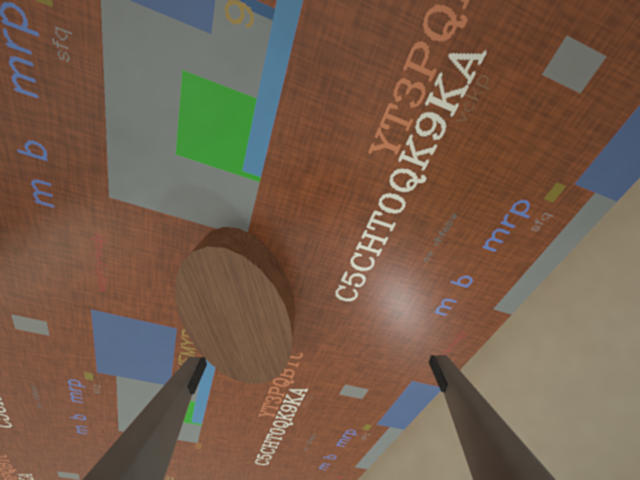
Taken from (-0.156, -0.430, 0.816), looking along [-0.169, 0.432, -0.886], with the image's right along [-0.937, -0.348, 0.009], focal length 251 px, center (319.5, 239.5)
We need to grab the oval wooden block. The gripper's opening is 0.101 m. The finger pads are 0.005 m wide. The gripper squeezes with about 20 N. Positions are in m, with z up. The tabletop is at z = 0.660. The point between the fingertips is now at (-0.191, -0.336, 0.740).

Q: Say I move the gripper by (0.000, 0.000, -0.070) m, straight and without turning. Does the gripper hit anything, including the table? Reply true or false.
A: true

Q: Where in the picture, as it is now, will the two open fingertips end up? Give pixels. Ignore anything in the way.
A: (245, 271) and (389, 270)

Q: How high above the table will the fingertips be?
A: 0.010 m

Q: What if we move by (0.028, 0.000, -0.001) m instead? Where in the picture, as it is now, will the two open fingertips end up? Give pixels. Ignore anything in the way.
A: (142, 343) and (373, 342)

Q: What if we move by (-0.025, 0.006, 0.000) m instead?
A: (258, 380) and (467, 378)

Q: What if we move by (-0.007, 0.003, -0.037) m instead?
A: (241, 311) and (411, 310)

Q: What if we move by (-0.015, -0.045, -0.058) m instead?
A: (281, 231) and (452, 230)

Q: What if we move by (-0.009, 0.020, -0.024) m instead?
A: (232, 348) and (407, 347)

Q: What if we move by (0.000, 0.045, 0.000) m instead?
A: (193, 413) and (383, 411)

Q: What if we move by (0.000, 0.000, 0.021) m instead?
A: (185, 408) and (450, 406)
